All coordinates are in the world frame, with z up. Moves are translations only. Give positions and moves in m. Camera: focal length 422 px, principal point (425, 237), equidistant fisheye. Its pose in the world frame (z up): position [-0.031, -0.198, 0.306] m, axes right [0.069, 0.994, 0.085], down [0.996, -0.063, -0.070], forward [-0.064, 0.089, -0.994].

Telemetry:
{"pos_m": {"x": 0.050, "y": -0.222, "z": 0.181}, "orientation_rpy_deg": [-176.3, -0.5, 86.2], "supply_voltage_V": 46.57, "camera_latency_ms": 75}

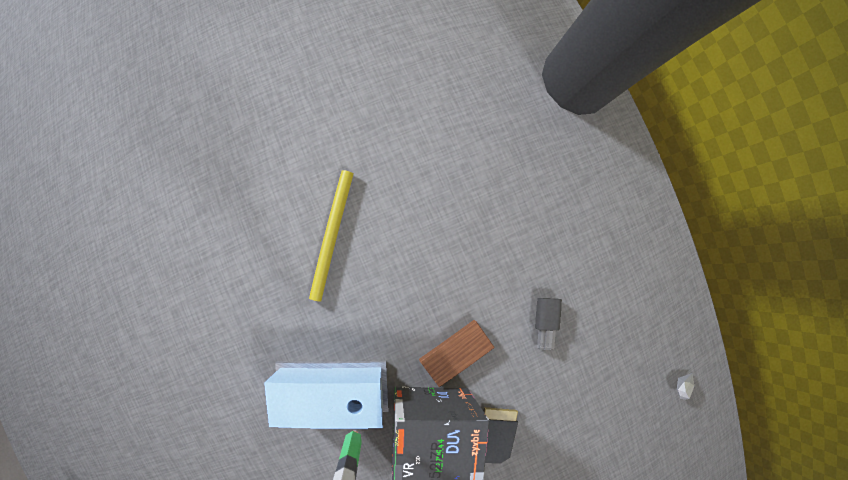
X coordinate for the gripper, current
0.050 m

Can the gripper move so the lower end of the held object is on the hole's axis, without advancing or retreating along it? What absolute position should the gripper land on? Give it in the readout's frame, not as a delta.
{"x": 0.050, "y": -0.226, "z": 0.181}

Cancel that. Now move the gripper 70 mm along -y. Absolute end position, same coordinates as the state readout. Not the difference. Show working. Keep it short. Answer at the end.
Now at {"x": 0.050, "y": -0.222, "z": 0.181}
Move by {"x": 0.000, "y": -0.070, "z": 0.000}
x: 0.050 + 0.000 = 0.050
y: -0.222 - 0.070 = -0.292
z: 0.181 + 0.000 = 0.181
=> {"x": 0.050, "y": -0.292, "z": 0.181}

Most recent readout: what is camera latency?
75 ms
